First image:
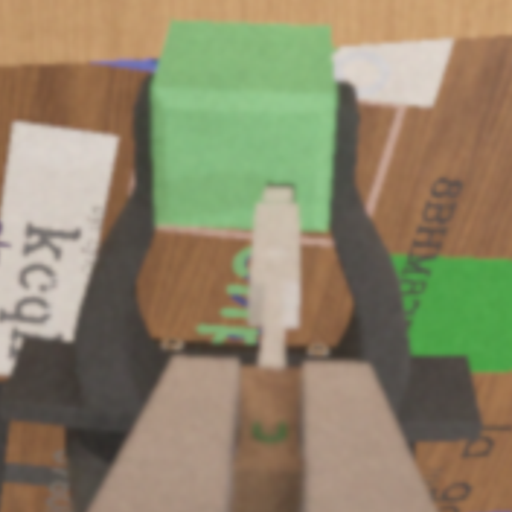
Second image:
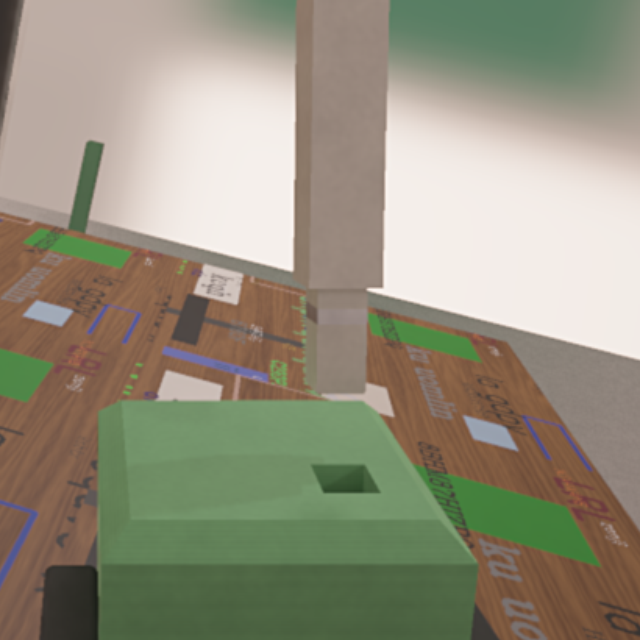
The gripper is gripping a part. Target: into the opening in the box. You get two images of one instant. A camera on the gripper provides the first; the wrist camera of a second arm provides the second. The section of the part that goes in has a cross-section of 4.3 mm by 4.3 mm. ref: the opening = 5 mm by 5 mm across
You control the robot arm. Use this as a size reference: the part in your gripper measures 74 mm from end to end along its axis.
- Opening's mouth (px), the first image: [280, 195]
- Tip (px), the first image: [277, 199]
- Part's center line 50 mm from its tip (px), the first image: [271, 365]
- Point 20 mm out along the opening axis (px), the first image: [278, 266]
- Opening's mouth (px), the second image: [344, 478]
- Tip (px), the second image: [334, 388]
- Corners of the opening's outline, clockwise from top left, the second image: [310, 464], [364, 464], [381, 492], [323, 492]
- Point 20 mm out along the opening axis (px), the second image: [360, 260]
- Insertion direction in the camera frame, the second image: [0.00, 0.97, 0.24]
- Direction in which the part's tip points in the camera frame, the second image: [0.00, 1.00, 0.06]
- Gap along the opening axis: 7 mm
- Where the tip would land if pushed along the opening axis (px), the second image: [329, 457]
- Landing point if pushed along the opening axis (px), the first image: [278, 176]
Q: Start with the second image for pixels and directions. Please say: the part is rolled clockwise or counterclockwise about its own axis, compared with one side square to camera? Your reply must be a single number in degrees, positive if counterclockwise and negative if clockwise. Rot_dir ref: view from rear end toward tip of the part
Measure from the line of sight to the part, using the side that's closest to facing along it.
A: 15
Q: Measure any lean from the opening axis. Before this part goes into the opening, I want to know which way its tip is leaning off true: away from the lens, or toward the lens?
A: Toward the lens
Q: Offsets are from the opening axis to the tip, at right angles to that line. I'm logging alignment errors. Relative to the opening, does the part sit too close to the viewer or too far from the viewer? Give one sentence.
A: It sits too far from the viewer.
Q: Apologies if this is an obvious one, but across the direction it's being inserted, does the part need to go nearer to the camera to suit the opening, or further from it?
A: nearer
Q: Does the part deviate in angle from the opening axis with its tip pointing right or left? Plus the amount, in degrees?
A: Right, 3°
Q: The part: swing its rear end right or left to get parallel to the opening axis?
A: Right
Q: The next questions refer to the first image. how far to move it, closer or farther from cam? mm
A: farther, 4 mm
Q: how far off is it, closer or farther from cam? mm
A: closer, 4 mm
